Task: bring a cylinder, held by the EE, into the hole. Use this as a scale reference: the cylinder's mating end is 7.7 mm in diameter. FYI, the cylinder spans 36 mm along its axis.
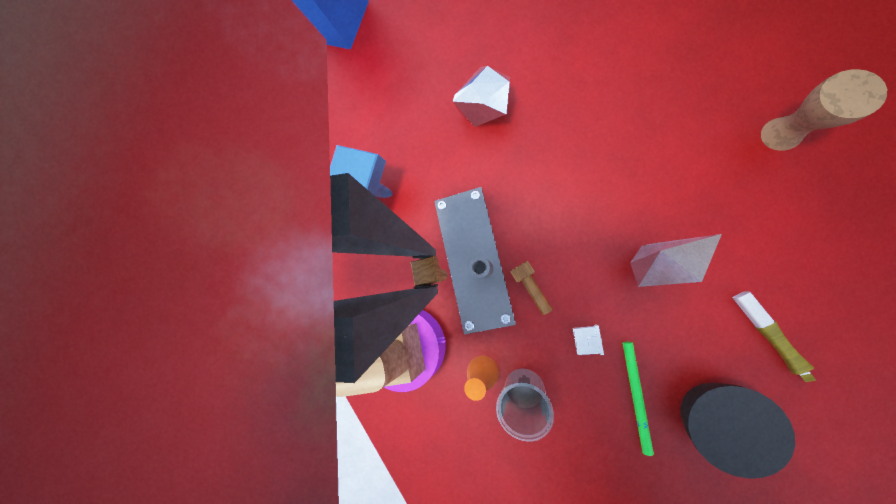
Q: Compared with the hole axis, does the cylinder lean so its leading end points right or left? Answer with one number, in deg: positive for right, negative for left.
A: 0

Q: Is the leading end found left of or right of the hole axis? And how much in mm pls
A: 24 mm left

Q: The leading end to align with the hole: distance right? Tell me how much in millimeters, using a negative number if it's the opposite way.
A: 24

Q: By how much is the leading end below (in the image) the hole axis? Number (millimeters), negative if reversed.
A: 5

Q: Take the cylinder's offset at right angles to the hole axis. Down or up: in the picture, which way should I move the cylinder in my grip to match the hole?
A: up

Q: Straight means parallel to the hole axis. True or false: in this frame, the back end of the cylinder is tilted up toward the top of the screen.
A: True

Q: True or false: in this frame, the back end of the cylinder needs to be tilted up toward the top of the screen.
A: False

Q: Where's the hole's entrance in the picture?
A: (479, 267)

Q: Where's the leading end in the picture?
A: (441, 275)

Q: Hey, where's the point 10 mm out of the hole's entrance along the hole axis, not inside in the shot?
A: (476, 266)

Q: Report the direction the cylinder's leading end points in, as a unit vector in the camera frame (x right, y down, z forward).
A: [0.27, 0.14, 0.95]

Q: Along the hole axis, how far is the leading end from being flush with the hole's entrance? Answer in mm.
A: Hard to tell from nearly end-on: probably 0 to 11 mm. A look from the side would help.

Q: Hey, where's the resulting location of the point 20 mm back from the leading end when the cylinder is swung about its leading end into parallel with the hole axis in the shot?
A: (432, 274)

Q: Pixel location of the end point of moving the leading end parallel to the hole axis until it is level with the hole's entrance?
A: (443, 275)

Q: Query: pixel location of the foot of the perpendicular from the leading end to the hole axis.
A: (477, 267)

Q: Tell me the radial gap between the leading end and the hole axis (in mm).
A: 24
